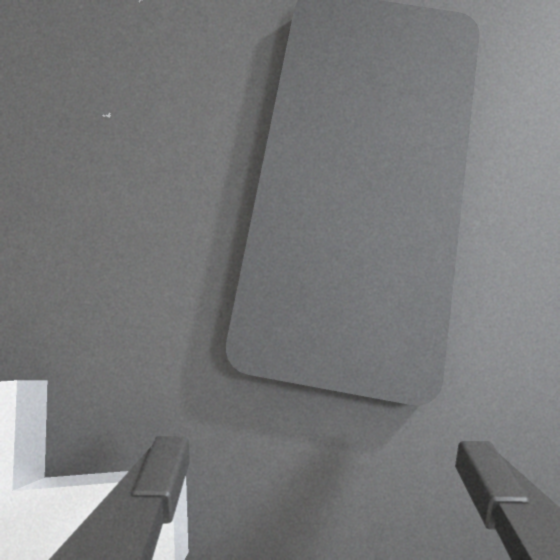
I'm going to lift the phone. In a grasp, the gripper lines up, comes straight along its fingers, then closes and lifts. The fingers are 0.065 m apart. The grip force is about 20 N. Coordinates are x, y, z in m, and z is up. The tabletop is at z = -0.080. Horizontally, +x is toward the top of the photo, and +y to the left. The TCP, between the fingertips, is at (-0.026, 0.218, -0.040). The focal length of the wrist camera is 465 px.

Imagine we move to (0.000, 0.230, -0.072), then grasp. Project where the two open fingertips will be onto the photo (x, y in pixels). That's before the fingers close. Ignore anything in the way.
(174, 352) and (375, 355)

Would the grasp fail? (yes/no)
yes
